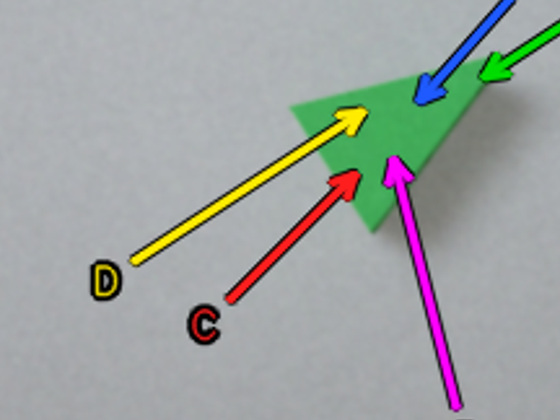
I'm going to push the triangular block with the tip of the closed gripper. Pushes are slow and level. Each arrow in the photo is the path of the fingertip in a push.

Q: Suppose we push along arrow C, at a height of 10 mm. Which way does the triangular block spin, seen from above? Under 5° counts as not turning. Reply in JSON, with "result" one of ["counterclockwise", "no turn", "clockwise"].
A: {"result": "no turn"}
